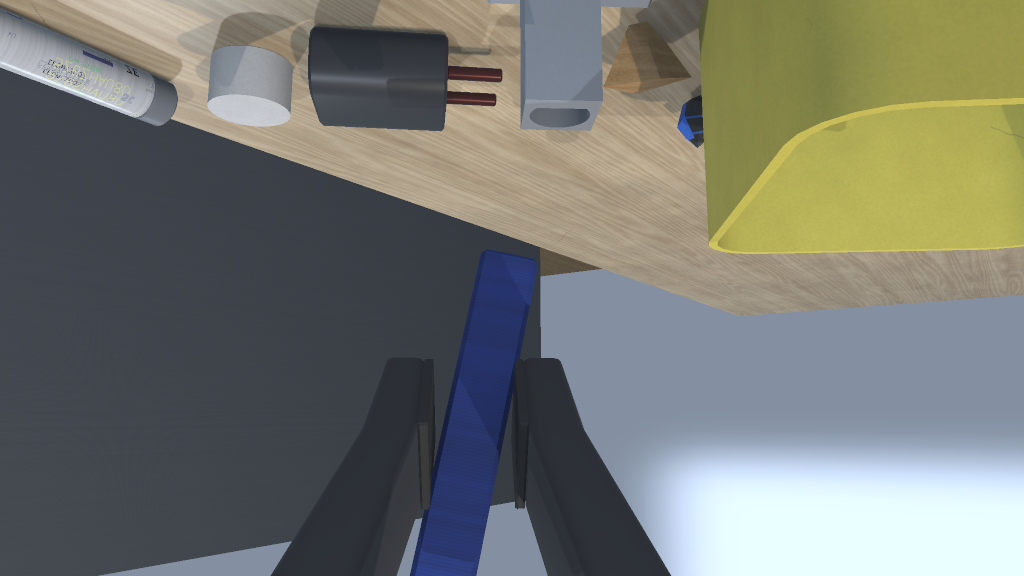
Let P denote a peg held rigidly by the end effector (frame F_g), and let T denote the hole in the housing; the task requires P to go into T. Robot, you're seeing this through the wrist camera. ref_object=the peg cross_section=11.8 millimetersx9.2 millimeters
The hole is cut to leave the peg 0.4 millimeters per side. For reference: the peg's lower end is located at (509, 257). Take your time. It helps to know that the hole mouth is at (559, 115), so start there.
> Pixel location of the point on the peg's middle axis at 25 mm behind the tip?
(484, 380)
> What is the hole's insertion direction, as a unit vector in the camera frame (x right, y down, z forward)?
[0.00, -0.99, 0.17]
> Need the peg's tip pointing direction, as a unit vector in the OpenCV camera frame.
[0.20, -0.95, 0.24]
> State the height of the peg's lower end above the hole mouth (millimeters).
30
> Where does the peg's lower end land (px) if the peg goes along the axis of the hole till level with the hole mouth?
(509, 114)
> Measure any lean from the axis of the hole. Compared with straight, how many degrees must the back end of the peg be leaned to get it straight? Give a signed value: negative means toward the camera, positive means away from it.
+5°
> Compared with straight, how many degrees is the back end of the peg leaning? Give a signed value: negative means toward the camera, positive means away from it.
-5°
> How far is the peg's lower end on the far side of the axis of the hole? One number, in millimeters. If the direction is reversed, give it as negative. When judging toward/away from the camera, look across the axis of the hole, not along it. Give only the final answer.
-1
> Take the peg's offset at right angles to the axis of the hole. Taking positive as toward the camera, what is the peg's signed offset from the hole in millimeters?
+1 mm
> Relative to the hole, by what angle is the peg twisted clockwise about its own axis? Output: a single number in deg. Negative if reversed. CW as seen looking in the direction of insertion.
0
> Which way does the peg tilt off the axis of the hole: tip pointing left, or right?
Right
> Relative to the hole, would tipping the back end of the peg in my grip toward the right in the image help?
Yes
